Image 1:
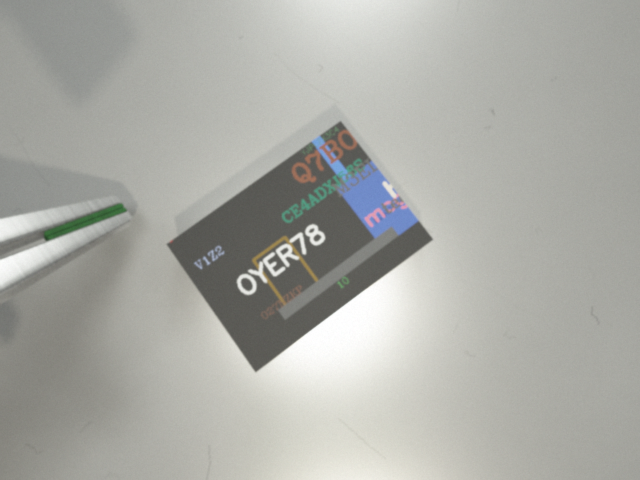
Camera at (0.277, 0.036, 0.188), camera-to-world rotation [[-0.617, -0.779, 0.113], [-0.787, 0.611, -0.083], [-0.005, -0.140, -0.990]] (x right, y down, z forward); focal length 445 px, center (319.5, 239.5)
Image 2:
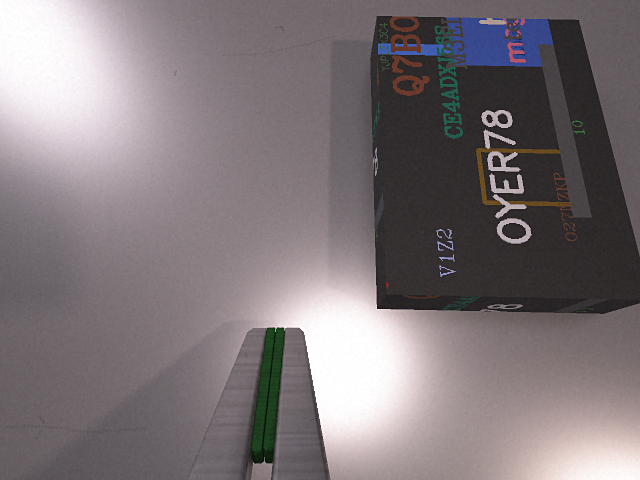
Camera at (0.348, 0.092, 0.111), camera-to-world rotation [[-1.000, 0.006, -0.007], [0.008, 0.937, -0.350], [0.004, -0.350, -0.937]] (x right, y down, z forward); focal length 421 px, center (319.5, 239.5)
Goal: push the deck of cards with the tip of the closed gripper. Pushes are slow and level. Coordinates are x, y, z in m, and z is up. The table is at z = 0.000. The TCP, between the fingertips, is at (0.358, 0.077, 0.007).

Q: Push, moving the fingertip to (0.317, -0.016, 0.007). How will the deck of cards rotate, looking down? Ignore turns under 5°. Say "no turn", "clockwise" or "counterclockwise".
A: clockwise

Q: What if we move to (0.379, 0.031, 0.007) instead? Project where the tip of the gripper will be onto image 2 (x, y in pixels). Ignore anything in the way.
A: (206, 166)
